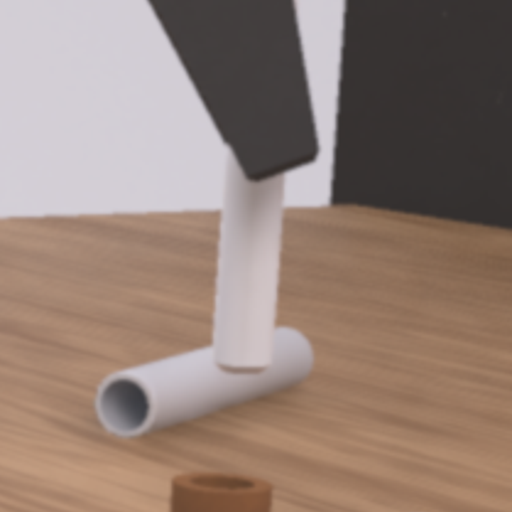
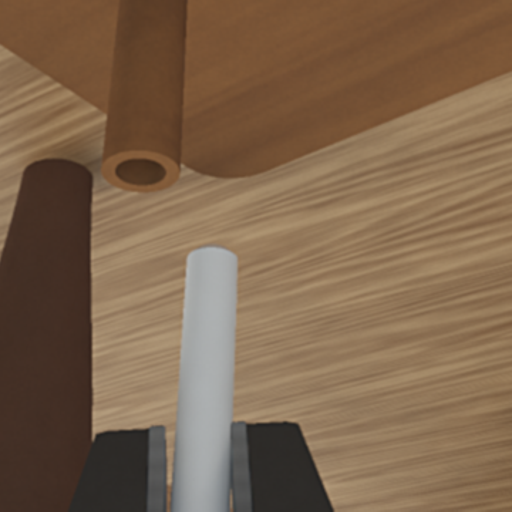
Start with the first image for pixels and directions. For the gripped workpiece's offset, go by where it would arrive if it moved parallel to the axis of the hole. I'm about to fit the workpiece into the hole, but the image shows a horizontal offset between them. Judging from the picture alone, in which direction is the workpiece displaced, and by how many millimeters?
Right, 1 mm.
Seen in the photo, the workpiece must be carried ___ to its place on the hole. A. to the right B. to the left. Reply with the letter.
B
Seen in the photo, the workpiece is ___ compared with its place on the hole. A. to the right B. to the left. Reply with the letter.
A
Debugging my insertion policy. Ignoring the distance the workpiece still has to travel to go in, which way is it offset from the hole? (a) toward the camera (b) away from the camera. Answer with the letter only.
b
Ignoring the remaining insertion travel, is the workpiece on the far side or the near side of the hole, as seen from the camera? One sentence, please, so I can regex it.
It is on the far side.
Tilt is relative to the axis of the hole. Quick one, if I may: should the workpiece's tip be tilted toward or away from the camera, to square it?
Toward
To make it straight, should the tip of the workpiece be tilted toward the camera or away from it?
The tip should be tilted 1.9° toward the camera.
